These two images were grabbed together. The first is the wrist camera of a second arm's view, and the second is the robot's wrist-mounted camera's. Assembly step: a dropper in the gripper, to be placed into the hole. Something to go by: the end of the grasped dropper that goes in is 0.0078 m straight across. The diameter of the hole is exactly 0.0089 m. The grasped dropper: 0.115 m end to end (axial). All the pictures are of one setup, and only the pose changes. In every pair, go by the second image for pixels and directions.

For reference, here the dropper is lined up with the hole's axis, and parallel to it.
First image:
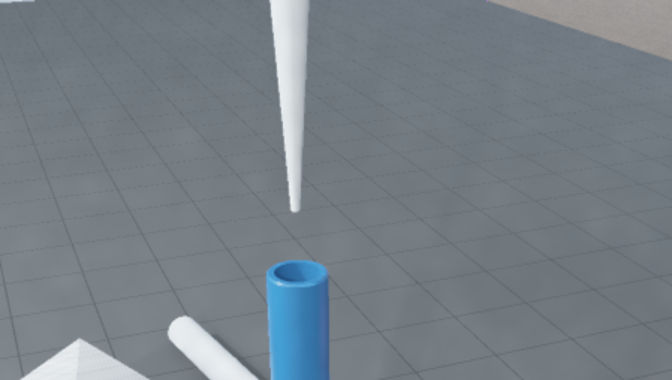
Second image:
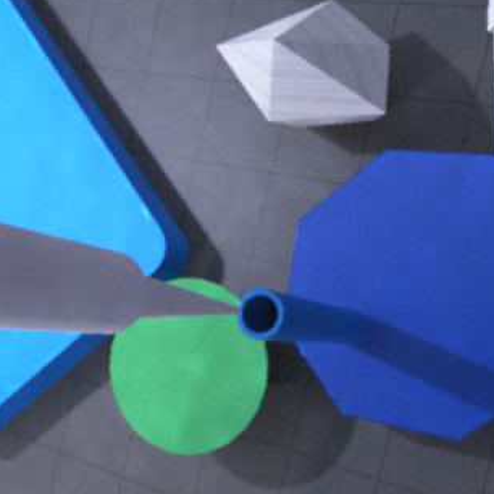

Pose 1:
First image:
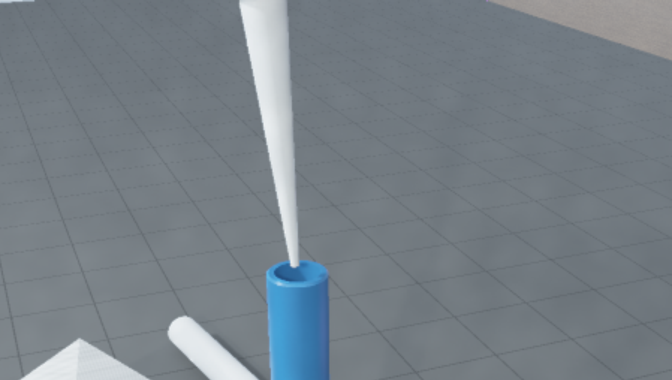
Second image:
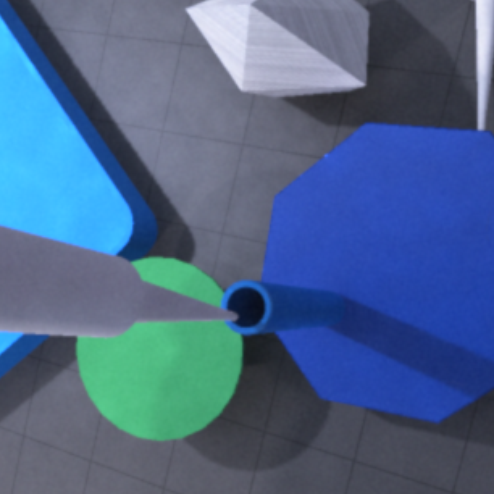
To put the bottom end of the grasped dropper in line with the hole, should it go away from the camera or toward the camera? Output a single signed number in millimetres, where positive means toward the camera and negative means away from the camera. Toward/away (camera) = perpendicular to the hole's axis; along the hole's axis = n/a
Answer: +1.7

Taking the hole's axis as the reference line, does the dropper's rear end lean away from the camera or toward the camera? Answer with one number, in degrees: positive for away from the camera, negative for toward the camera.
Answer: +3

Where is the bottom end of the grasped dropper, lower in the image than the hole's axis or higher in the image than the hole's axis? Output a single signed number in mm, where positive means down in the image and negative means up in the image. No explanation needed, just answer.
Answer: +2.0

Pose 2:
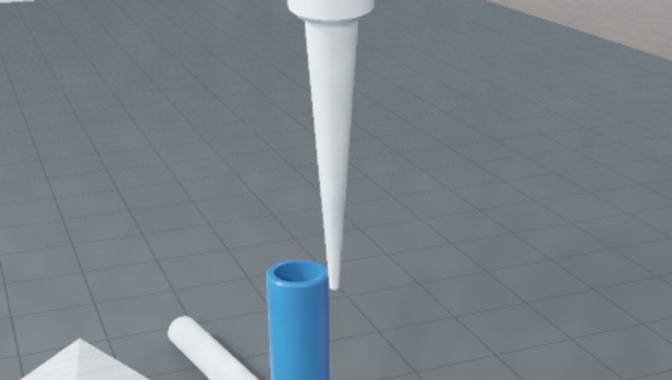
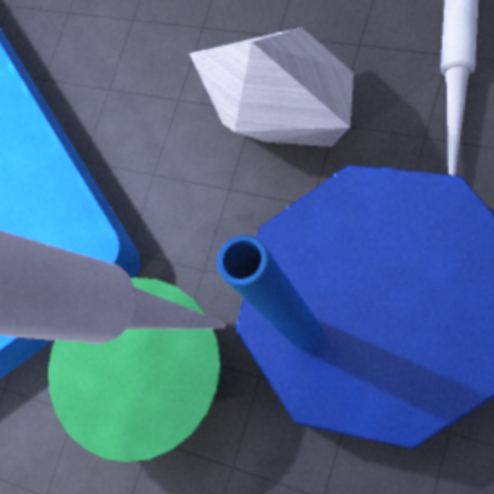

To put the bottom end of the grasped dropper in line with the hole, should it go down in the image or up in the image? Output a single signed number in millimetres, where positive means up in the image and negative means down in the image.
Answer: +15.3

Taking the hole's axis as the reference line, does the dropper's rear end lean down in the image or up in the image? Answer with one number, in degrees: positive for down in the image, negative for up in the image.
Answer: +7

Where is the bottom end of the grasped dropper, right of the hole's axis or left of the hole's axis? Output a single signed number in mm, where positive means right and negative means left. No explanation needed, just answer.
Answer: -3.5
